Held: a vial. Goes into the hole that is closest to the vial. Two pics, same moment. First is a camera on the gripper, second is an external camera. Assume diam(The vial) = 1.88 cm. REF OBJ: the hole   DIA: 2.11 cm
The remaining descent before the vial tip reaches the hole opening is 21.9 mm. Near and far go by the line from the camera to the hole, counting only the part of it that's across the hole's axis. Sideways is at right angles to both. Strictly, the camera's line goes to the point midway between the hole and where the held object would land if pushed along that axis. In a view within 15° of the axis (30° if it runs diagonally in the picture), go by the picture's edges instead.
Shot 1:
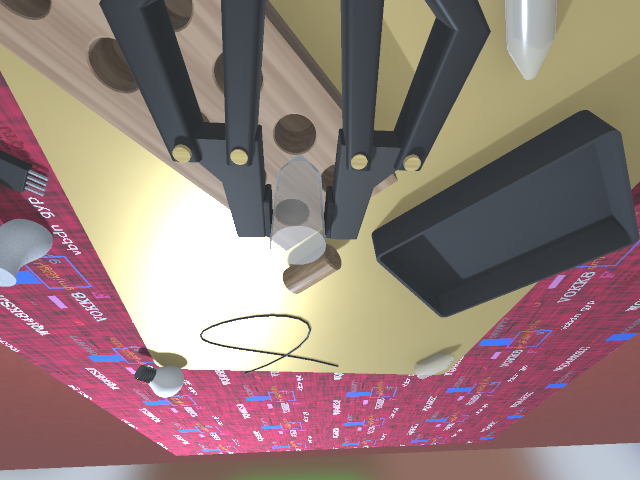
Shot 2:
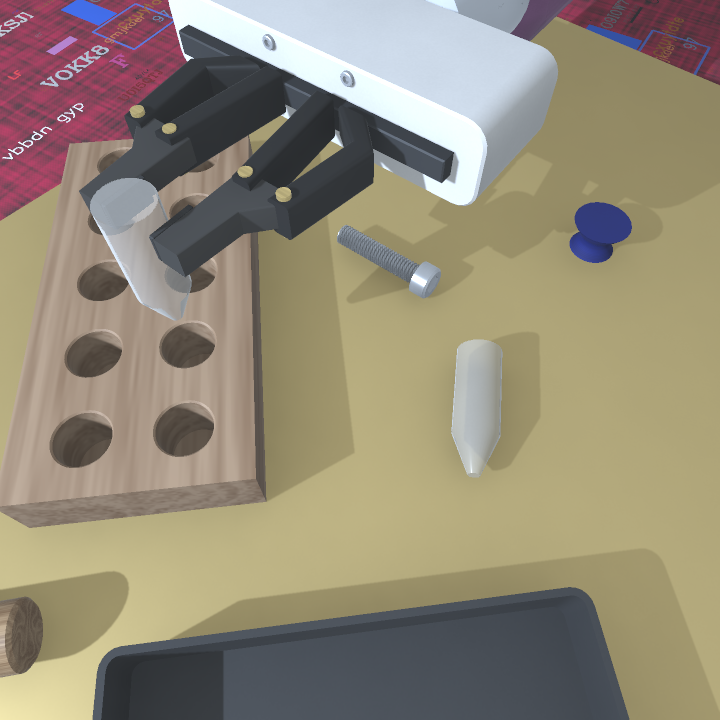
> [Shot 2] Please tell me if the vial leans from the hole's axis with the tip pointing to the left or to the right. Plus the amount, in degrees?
0 deg

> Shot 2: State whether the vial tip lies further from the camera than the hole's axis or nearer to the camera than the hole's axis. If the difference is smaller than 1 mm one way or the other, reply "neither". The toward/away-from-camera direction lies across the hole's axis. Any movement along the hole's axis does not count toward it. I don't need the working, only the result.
nearer

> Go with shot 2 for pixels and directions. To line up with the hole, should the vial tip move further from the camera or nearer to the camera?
further

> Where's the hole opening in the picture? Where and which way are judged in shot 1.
(295, 135)

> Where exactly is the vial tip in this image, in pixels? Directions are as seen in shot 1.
(299, 159)

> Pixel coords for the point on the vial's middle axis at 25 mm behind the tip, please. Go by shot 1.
(298, 192)

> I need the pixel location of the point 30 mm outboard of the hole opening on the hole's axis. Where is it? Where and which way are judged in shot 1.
(293, 167)

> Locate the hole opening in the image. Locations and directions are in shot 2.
(188, 343)

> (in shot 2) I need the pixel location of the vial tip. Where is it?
(176, 315)

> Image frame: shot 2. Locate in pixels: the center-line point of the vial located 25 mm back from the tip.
(156, 270)

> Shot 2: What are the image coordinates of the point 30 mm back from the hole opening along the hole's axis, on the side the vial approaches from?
(166, 297)

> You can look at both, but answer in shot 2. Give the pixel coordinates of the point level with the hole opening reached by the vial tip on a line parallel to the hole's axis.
(191, 347)

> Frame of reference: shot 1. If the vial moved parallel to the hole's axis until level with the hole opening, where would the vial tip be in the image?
(300, 136)

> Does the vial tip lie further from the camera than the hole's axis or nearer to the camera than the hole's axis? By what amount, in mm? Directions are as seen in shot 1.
0 mm
